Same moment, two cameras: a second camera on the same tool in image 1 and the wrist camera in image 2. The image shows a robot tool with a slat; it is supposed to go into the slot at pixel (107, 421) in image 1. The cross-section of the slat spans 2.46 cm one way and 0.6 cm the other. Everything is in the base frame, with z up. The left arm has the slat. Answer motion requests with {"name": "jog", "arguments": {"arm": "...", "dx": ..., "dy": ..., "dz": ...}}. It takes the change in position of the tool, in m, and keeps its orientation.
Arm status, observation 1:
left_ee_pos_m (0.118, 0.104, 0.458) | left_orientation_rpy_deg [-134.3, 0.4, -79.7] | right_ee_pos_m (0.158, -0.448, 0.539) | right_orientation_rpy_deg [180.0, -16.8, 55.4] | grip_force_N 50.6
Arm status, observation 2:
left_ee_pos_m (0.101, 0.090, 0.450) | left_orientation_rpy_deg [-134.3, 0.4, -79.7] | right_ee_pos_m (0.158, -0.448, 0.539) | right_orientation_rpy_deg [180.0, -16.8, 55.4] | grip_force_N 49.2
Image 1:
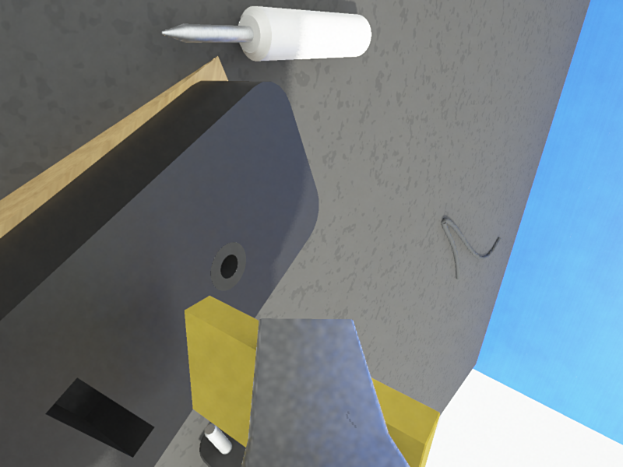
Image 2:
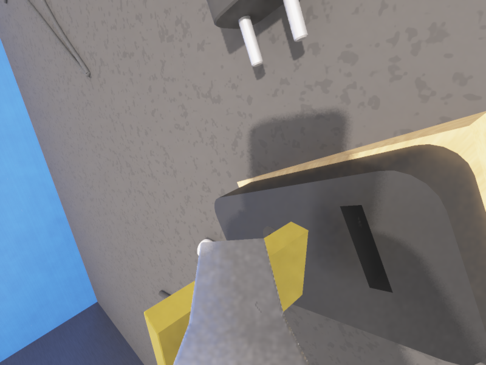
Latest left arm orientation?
[-134.3, 0.4, -79.7]
